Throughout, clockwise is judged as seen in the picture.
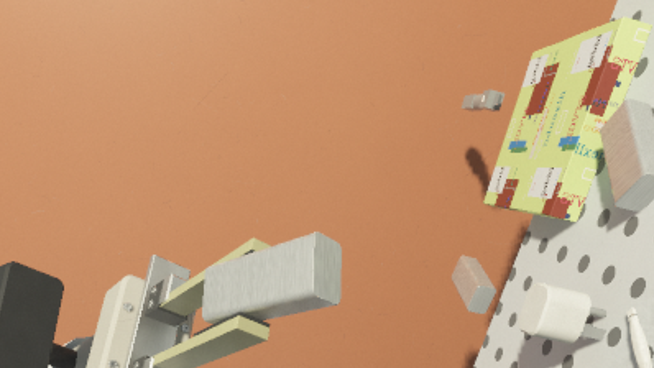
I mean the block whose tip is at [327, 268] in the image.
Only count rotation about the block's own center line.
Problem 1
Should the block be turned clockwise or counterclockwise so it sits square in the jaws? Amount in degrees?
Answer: Clockwise, 9 degrees
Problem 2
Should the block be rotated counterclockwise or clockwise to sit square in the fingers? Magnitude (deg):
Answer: Clockwise, 9 degrees
